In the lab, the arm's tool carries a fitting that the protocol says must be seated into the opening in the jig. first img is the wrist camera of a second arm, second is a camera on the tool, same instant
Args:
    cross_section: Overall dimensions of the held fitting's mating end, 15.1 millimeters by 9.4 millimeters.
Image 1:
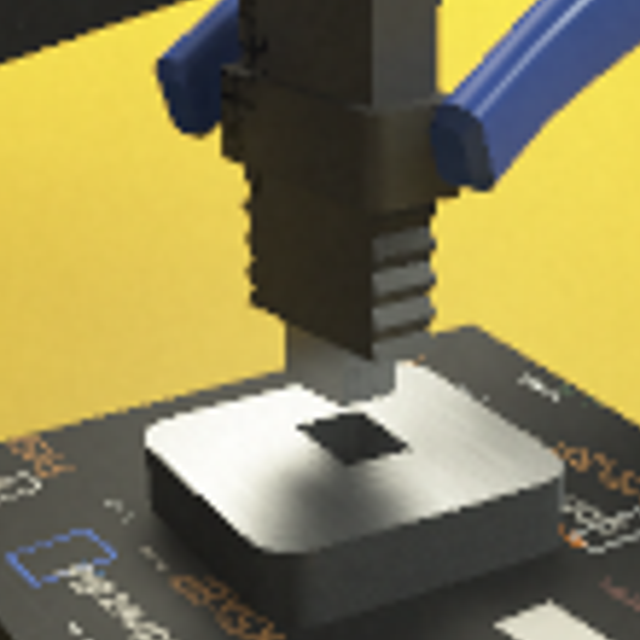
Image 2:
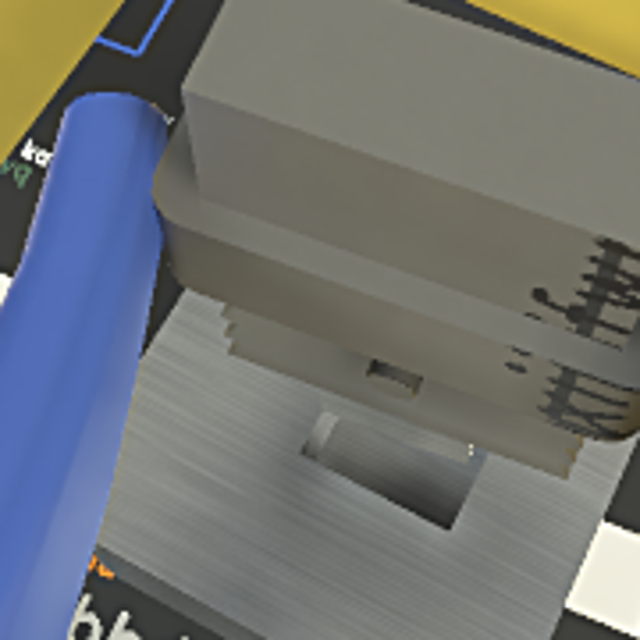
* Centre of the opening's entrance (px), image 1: [352, 437]
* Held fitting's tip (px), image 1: [339, 387]
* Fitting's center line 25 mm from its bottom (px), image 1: [337, 227]
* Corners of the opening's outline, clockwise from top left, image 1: [293, 425], [358, 408], [413, 448], [346, 467]
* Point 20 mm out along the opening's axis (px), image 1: [348, 315]
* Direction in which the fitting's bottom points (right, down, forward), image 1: [-0.04, 0.89, 0.46]
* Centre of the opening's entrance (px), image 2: [399, 442]
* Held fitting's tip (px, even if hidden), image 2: [410, 394]
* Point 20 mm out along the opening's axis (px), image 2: [404, 372]
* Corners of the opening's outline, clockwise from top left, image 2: [352, 357], [499, 431], [449, 532], [299, 453]
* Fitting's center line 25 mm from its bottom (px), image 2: [421, 306]
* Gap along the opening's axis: 8.8 mm
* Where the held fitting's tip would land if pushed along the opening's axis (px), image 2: [408, 424]
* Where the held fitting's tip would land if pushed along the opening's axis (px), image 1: [341, 440]
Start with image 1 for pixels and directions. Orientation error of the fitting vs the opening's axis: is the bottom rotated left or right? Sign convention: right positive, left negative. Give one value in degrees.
-1.1
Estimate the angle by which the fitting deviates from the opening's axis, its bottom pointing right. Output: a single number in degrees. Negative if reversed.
-1.1
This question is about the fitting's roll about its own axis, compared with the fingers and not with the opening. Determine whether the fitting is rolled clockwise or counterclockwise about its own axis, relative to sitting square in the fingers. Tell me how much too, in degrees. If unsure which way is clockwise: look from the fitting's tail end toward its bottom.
19.3° clockwise
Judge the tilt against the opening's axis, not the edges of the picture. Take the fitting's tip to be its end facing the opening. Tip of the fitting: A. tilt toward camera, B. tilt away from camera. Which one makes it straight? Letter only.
B
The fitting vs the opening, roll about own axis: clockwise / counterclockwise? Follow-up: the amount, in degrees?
7.2° counterclockwise
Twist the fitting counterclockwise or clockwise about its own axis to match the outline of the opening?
Clockwise
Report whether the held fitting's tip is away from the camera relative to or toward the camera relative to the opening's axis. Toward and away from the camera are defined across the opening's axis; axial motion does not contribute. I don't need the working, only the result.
Toward
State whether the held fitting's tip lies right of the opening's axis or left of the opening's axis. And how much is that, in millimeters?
1.8 mm left
